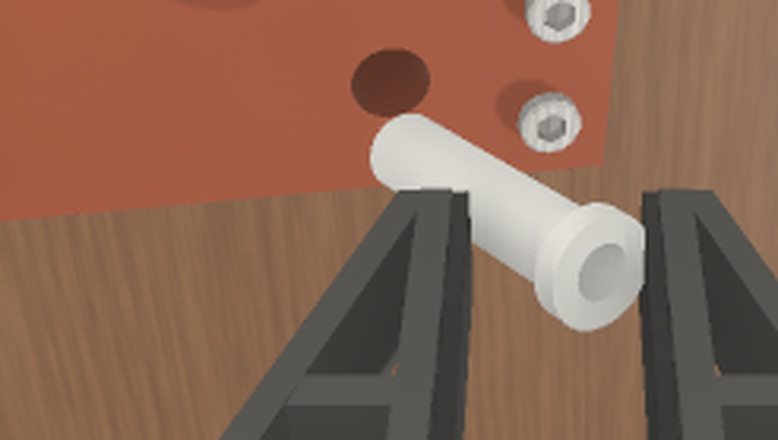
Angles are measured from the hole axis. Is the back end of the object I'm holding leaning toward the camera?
Yes.

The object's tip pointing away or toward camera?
away

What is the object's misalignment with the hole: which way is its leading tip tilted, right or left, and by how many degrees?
Left, 24 degrees

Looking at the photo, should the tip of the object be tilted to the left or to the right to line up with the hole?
To the right.
